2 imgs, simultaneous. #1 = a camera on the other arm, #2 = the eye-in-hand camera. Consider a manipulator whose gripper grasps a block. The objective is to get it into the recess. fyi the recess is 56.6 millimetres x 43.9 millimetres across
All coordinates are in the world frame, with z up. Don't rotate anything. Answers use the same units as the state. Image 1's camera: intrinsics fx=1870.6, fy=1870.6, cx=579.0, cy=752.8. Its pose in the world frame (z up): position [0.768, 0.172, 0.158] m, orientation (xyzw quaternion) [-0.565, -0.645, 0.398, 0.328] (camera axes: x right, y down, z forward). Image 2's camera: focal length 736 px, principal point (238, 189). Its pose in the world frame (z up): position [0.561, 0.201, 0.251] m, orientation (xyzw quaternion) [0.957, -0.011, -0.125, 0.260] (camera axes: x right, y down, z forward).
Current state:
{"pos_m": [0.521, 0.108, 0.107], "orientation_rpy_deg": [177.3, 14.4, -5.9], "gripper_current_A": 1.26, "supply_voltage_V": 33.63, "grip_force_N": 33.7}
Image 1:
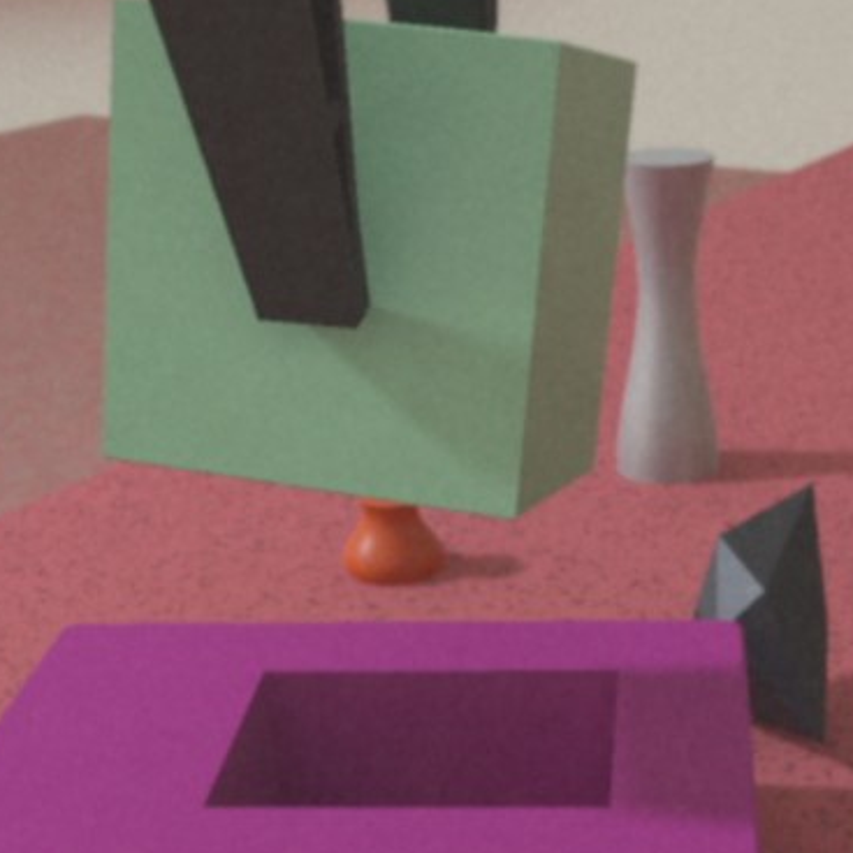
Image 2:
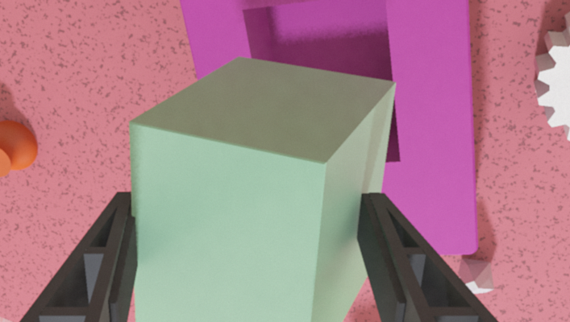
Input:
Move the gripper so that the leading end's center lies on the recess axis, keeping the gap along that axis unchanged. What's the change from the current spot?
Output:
[-0.001, 0.006, 0.000]
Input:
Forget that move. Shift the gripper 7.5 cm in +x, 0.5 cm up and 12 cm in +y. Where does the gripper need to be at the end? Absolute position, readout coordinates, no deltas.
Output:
[0.596, 0.228, 0.112]
